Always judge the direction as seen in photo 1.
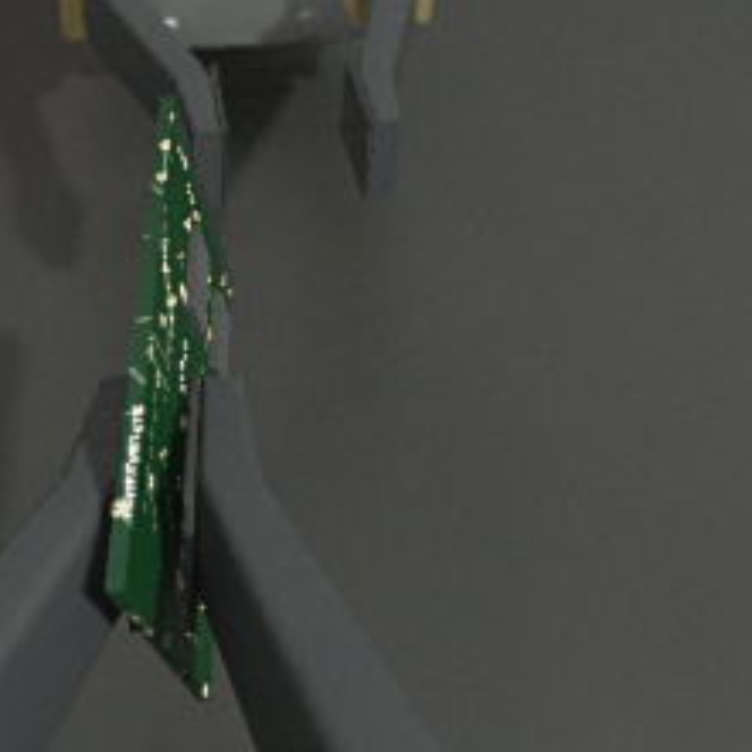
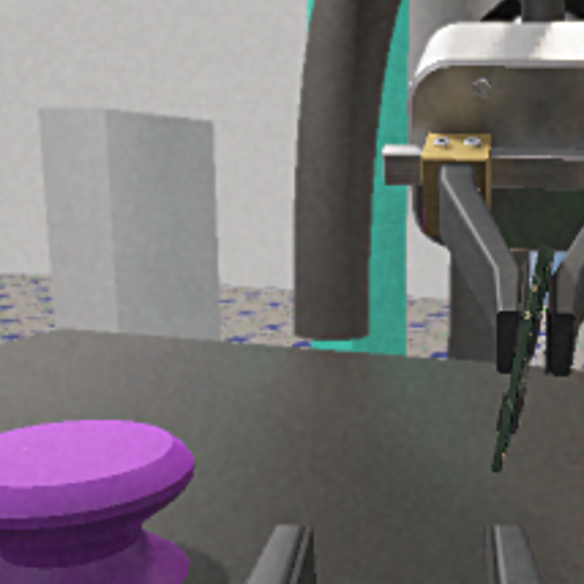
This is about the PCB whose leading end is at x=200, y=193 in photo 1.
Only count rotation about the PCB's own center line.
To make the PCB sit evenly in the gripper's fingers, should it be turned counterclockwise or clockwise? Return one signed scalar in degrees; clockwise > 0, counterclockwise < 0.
+9.9

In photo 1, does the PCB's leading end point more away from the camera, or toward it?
away
